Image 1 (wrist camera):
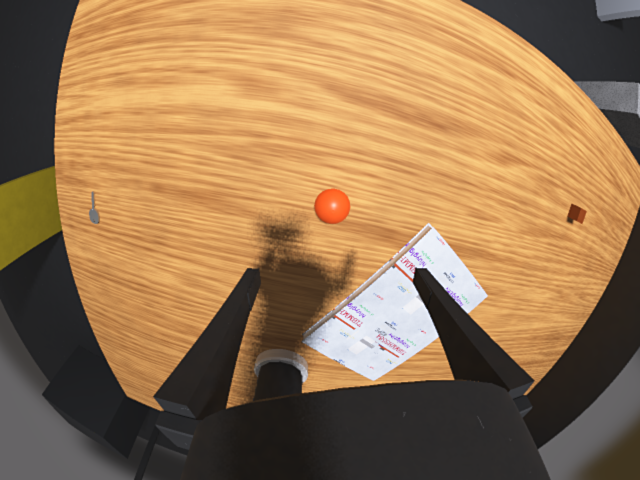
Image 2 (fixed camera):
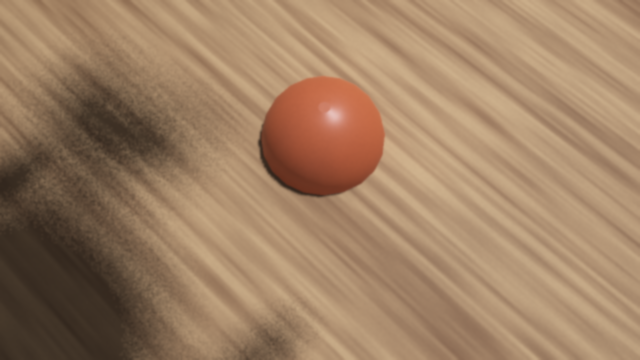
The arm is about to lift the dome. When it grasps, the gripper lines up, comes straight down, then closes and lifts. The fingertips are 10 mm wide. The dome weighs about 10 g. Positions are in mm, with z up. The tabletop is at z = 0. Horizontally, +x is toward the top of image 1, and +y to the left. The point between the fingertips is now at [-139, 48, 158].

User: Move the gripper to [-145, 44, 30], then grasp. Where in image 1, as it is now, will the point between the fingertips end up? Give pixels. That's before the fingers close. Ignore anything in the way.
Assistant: [333, 213]

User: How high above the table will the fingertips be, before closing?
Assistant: 30 mm

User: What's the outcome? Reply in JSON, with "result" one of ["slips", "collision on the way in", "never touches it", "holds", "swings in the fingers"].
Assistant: {"result": "never touches it"}

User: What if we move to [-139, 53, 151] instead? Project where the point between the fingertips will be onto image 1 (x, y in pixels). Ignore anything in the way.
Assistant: [328, 269]

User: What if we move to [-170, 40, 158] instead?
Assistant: [349, 319]

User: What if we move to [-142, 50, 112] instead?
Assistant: [331, 245]

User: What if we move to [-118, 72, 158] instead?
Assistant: [290, 240]

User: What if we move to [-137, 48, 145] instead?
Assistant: [336, 261]

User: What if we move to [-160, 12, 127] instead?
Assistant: [385, 278]

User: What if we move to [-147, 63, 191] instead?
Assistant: [306, 331]

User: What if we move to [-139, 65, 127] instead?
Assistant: [308, 251]
